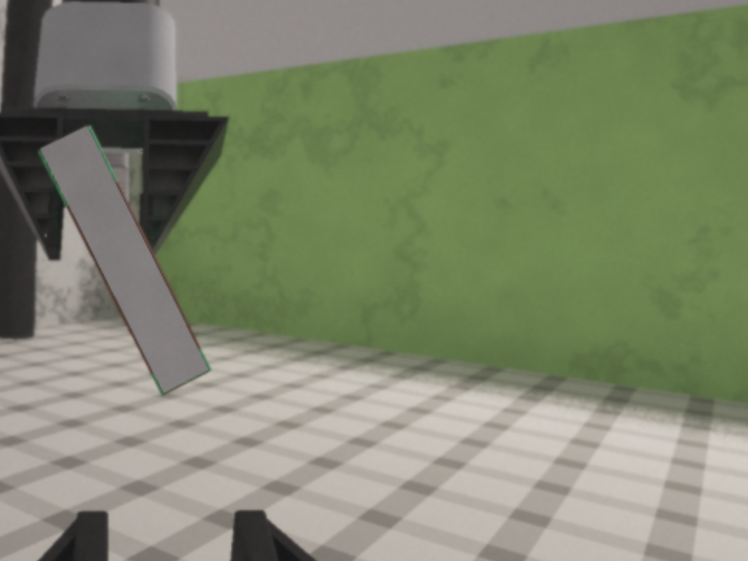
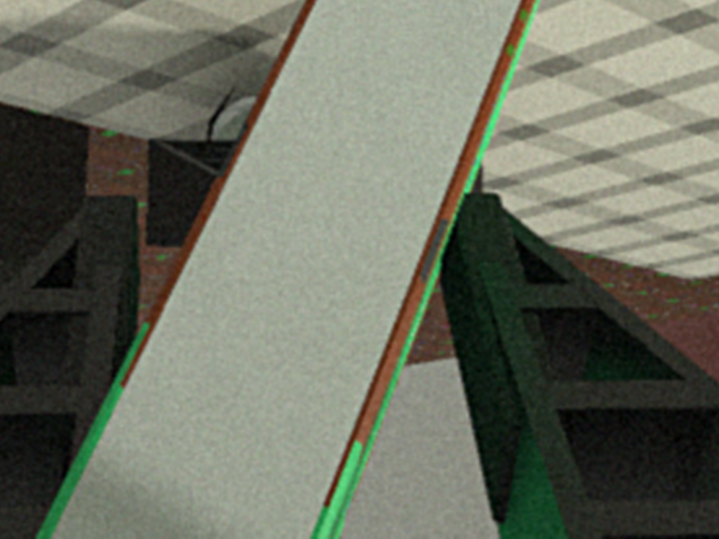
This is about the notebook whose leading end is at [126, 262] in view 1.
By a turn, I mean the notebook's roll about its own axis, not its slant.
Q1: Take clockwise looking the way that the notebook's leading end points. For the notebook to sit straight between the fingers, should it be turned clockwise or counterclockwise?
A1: counterclockwise
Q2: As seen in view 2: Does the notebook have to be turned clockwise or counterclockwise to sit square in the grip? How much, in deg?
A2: 28° counterclockwise
